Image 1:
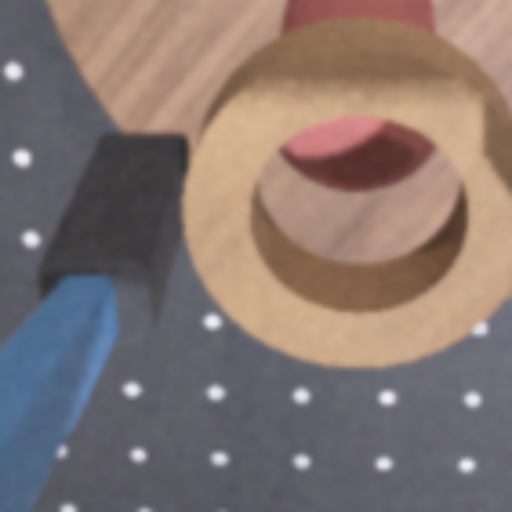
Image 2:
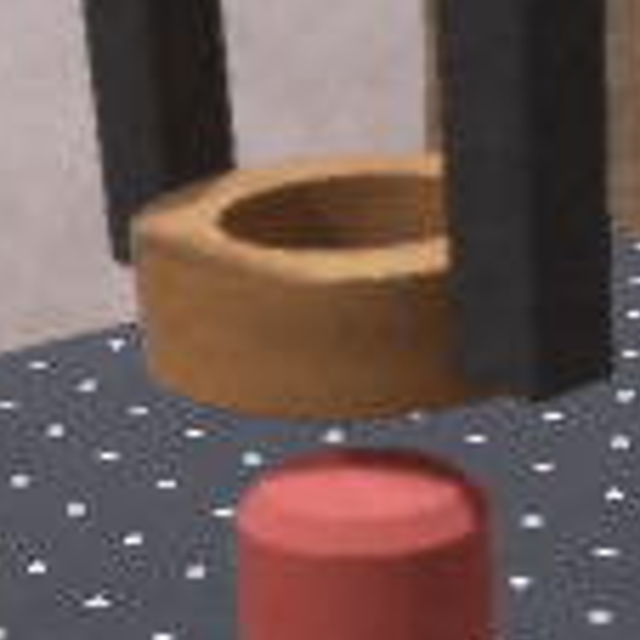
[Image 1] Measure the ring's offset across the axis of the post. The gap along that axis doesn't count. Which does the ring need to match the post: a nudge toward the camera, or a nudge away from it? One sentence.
It needs a nudge toward the camera.
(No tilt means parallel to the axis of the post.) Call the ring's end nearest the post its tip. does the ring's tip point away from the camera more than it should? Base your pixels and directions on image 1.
yes
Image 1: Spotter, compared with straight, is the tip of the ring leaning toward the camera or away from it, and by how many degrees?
Away from the camera, 2°
